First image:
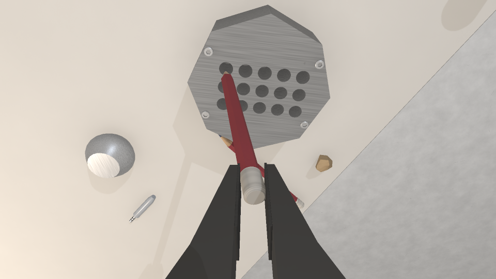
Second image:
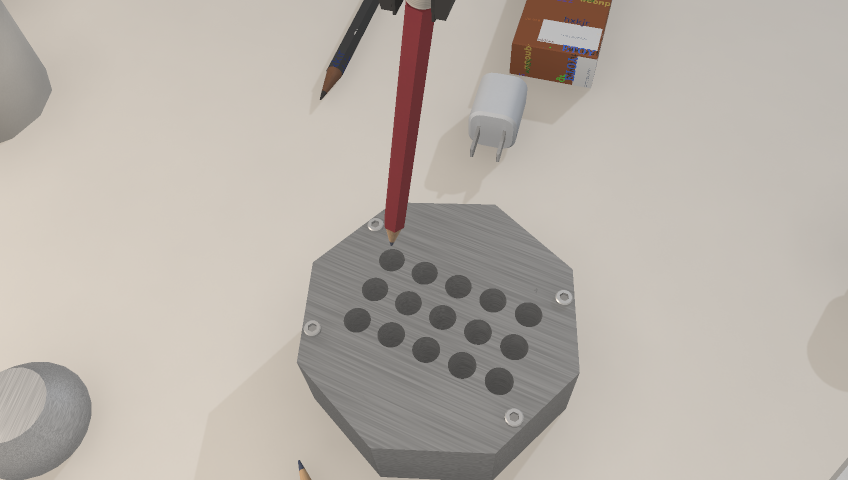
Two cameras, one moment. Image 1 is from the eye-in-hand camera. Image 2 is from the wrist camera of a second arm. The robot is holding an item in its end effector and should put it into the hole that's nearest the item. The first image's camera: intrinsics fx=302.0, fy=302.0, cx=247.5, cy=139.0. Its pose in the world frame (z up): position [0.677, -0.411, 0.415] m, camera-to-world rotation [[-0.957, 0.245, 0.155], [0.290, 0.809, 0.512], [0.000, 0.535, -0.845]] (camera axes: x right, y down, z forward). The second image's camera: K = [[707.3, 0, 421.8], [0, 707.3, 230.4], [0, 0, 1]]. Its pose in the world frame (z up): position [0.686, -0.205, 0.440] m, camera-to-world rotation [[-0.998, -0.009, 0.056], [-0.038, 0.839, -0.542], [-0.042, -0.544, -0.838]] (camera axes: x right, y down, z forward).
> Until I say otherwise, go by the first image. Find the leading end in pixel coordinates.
(225,71)

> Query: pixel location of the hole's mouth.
(226,68)

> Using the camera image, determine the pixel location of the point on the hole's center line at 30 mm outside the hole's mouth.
(223,84)

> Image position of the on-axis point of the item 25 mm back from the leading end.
(228,84)

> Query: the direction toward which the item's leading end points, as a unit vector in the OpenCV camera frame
[-0.14, -0.51, 0.85]

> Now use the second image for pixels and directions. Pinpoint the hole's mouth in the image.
(391,260)

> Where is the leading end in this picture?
(391,245)

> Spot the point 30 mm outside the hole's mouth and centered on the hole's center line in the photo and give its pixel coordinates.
(385,217)

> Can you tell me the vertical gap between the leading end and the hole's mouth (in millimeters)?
9

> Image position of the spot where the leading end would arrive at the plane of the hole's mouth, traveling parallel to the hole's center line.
(393,257)

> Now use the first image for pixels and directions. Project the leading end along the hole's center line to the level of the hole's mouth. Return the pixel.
(226,66)

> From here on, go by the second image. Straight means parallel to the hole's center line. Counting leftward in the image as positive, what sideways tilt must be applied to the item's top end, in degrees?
8°

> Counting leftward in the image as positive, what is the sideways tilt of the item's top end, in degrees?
-8°

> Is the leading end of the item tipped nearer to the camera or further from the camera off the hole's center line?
further

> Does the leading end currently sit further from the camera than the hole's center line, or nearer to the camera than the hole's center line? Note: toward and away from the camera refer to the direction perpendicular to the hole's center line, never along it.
further
